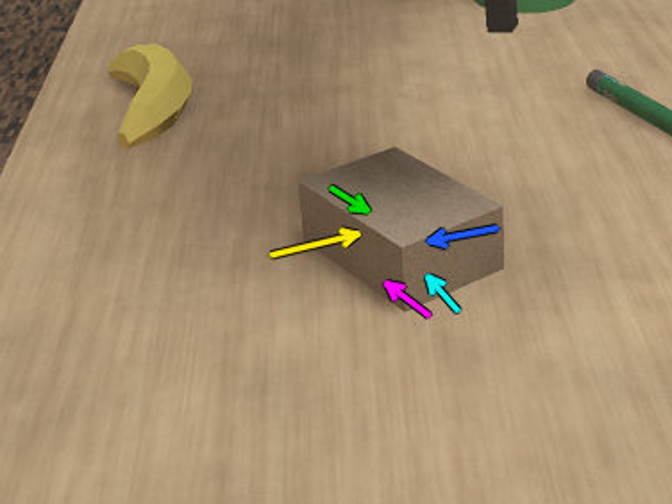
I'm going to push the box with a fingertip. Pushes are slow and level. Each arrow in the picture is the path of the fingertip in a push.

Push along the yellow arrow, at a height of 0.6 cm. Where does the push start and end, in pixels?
From (272, 255) to (357, 234)

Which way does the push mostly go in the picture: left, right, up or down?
right

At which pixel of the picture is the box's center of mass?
(399, 224)

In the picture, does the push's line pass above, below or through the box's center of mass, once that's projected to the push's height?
Above it

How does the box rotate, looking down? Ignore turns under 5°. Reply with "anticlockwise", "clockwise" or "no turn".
clockwise
